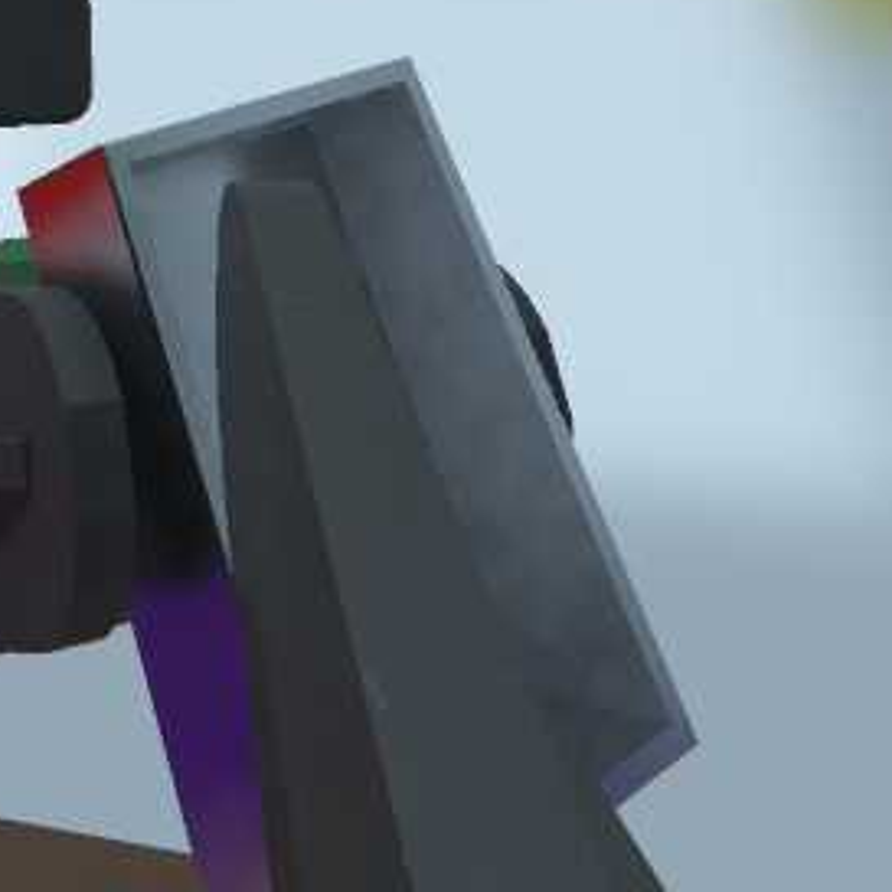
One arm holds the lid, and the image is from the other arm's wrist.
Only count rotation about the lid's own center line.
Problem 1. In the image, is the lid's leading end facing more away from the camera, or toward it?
toward
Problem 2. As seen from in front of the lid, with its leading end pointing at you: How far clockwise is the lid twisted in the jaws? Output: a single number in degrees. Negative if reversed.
-10
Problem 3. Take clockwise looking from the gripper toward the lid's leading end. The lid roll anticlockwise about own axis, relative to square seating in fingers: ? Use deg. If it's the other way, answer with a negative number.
-10
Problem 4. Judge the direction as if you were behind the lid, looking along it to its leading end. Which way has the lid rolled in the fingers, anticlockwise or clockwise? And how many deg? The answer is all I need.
clockwise, 10°
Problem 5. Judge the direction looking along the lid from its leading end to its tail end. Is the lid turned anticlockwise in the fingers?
yes
